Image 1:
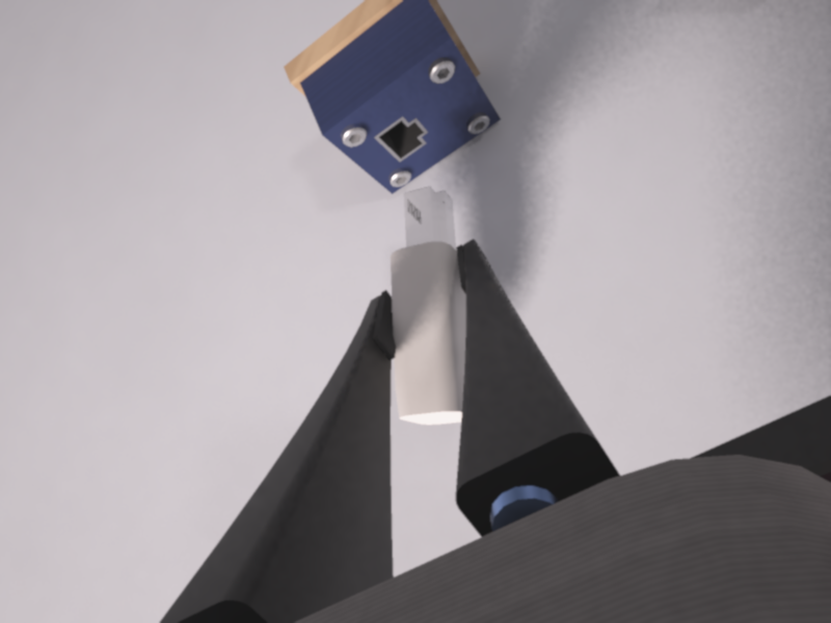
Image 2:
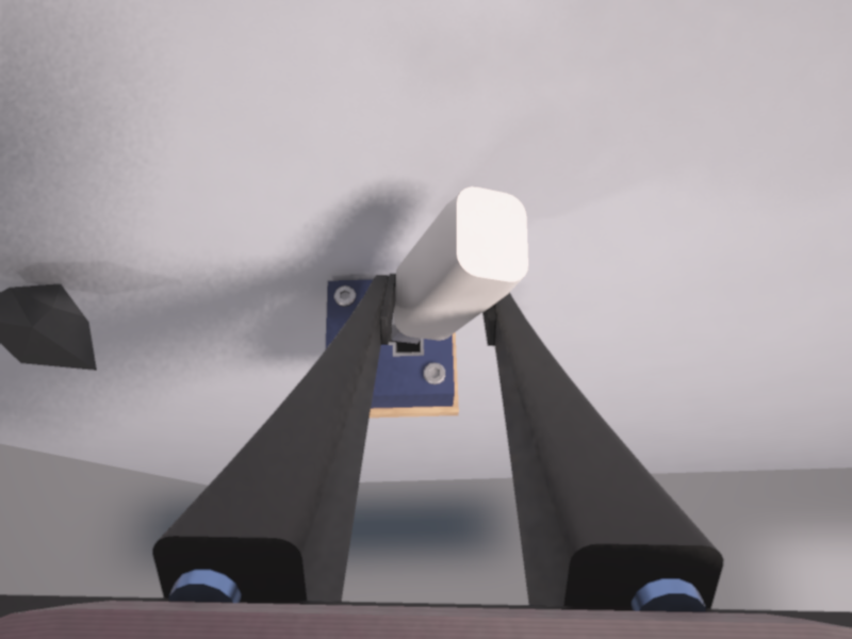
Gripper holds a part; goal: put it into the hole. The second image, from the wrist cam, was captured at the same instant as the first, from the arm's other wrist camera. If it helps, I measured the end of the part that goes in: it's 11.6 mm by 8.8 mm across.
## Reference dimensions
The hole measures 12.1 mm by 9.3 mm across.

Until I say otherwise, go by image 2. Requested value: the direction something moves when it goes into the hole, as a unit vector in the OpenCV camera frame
[0.01, 0.34, 0.94]
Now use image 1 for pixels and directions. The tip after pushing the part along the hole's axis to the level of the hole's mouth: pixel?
(393, 132)
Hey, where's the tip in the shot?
(426, 199)
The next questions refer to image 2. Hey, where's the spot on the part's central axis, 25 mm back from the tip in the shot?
(439, 285)
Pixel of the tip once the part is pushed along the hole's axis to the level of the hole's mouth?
(408, 346)
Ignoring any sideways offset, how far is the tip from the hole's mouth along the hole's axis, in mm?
22.1 mm
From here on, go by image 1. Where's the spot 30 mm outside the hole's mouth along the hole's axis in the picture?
(446, 231)
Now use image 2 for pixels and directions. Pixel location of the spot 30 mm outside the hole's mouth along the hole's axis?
(402, 293)
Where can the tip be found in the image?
(404, 319)
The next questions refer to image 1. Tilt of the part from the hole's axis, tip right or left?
Right
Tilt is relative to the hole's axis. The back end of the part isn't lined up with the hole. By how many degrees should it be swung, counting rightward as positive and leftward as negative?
+20.2°
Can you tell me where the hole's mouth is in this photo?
(401, 140)
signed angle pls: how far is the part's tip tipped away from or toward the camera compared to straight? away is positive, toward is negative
-2.2°
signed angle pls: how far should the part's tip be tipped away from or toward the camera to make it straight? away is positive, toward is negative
+2.2°
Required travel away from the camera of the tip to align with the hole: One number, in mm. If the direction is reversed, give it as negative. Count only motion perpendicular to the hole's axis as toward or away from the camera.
3.9
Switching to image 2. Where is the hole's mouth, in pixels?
(407, 332)
